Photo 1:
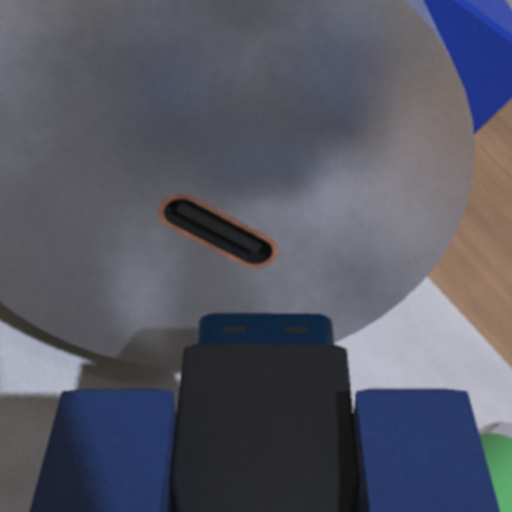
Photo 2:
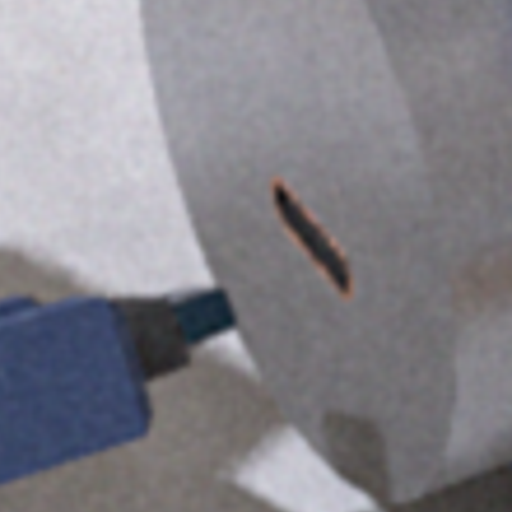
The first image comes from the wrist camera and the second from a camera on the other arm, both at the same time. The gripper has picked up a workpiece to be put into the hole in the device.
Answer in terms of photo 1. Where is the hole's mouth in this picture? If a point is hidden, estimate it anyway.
(219, 232)

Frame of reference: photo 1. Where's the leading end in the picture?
(265, 324)

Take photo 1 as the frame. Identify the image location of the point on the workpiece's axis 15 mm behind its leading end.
(264, 413)

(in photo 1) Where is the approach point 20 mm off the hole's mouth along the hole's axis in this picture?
(216, 325)

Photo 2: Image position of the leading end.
(209, 307)

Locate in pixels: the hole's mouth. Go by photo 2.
(311, 237)

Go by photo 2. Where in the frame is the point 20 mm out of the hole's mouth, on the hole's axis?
(160, 289)

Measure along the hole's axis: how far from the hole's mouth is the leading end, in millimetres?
17 mm

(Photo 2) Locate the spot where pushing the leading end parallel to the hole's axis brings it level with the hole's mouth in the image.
(340, 262)

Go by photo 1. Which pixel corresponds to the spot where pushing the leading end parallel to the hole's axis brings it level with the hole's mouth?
(262, 246)

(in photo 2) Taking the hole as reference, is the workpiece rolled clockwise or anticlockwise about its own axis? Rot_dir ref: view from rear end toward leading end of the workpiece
anticlockwise

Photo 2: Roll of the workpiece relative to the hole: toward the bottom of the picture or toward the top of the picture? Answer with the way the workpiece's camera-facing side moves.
up

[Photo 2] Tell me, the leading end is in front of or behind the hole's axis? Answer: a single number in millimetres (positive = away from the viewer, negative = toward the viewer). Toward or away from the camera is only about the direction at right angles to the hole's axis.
-7

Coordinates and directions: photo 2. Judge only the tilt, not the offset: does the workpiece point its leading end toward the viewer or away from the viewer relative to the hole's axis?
toward
